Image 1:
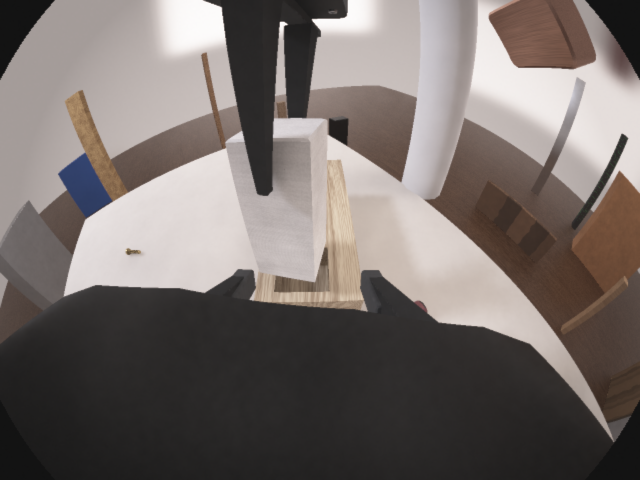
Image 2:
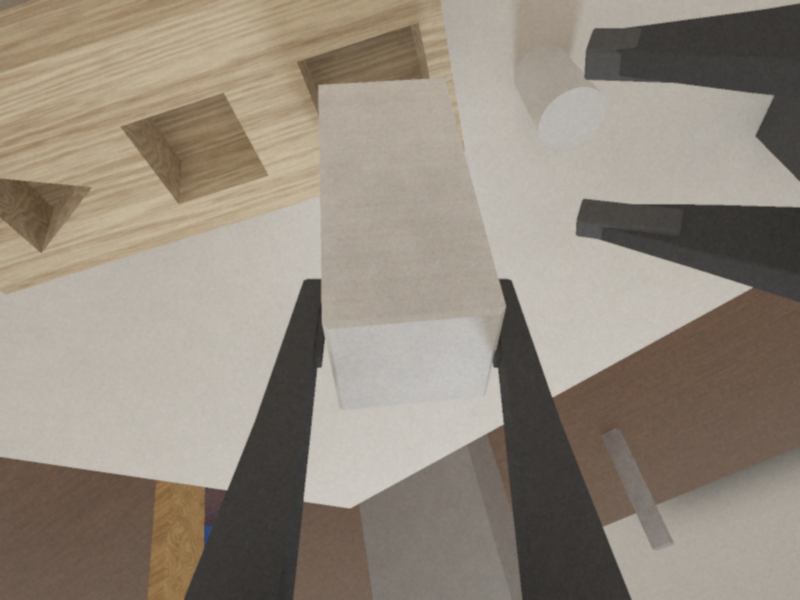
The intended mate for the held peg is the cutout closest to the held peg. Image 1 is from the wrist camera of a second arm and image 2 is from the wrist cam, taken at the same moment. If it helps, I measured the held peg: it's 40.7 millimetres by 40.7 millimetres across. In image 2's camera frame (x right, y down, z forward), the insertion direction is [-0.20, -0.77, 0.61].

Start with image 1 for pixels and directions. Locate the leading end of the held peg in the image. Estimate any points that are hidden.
(294, 257)
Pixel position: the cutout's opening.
(302, 268)
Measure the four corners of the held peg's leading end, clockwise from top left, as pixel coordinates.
(278, 236), (324, 243), (313, 281), (262, 272)
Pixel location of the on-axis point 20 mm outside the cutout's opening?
(300, 253)
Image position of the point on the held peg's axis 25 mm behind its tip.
(291, 232)
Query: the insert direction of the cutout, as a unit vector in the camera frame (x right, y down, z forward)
[0.02, 0.65, 0.76]
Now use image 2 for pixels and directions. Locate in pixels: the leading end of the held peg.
(383, 132)
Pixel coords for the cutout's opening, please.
(373, 97)
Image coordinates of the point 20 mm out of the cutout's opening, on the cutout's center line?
(383, 129)
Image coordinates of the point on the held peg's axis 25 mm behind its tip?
(389, 179)
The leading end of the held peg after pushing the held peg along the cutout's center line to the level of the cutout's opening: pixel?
(376, 108)
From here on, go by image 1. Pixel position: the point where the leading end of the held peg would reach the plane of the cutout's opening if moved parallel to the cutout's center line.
(296, 268)
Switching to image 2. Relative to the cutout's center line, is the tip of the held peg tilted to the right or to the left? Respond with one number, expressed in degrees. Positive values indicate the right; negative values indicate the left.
6
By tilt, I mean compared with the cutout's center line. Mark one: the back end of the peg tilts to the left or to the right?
left
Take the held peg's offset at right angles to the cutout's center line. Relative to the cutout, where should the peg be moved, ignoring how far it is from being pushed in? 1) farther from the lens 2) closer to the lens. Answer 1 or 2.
2
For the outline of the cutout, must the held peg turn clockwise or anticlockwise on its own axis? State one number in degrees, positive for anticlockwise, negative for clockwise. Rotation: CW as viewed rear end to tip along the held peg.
12
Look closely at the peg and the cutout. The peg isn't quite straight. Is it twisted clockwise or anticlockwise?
clockwise
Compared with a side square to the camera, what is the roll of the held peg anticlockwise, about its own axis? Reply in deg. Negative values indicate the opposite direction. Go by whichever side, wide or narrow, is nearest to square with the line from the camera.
-5
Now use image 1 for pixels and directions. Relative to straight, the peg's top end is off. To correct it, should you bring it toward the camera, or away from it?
toward
